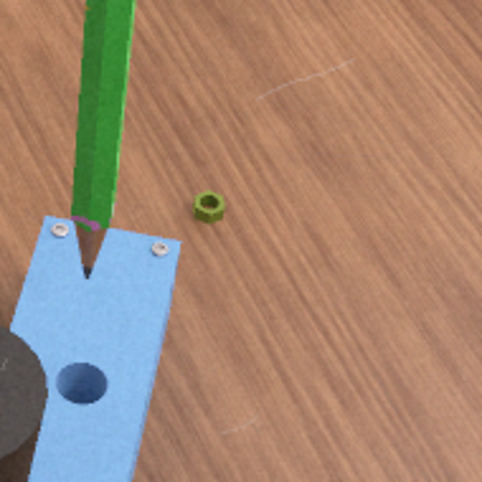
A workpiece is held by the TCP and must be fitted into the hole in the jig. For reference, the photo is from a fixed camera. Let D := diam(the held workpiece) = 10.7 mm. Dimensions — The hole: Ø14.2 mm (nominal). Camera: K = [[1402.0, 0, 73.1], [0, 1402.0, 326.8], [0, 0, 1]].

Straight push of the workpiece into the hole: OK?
Yes. It's lined up and straight, so slide it straight in.
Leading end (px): [87, 277]
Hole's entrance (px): [81, 383]
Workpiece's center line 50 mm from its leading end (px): [100, 127]
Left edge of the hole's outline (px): [55, 380]
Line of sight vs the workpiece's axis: 41 degrees
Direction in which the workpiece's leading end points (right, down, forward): [-0.05, 0.63, 0.78]
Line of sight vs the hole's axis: 37 degrees
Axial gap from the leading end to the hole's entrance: 43.1 mm
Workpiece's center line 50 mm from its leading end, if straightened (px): [100, 127]
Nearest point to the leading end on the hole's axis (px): [91, 278]
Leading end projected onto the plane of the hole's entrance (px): [77, 382]
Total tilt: 0 degrees
